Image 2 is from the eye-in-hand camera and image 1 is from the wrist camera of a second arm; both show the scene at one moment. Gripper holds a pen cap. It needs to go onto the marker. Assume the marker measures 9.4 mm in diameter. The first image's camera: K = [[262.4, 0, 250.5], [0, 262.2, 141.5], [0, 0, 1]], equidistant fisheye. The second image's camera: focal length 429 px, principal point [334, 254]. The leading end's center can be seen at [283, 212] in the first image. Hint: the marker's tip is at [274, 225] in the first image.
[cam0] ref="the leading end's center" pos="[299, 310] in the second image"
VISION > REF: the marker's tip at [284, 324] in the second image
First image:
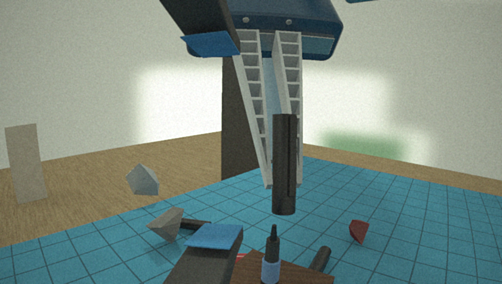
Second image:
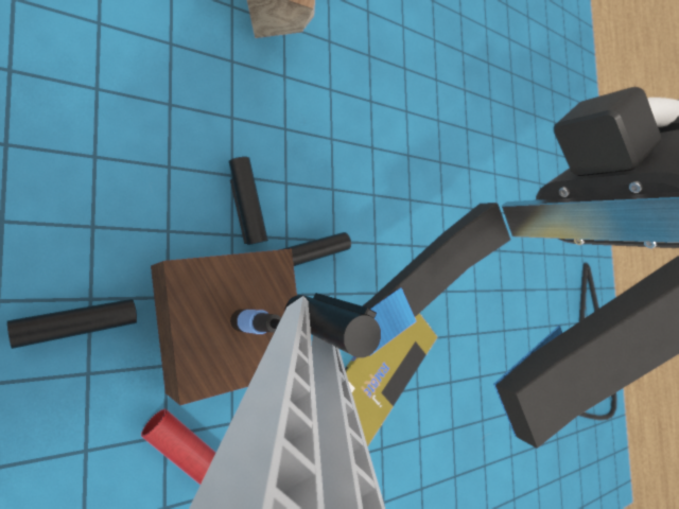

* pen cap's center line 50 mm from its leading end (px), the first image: [284, 122]
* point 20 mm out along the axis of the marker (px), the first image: [276, 194]
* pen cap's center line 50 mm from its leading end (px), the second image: [355, 333]
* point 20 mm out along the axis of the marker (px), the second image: [306, 326]
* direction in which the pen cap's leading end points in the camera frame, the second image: [-0.44, -0.04, 0.90]
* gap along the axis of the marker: 11.6 mm
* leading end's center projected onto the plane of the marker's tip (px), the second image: [287, 309]
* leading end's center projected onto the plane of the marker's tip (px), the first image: [281, 229]

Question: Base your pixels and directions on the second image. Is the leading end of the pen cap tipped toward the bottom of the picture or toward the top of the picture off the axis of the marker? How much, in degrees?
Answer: up, 8 degrees

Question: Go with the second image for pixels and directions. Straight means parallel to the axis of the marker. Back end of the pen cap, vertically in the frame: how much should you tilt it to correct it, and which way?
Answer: 8°, up

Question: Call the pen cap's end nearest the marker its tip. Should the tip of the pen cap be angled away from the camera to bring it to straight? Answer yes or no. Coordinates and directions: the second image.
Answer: no

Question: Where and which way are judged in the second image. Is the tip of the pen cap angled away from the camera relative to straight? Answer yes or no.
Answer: yes

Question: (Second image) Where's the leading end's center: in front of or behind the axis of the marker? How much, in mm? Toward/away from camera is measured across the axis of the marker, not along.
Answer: behind, 0.8 mm

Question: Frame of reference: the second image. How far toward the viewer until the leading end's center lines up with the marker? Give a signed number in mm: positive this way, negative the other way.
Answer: 0.8

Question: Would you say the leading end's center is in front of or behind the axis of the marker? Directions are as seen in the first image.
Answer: in front
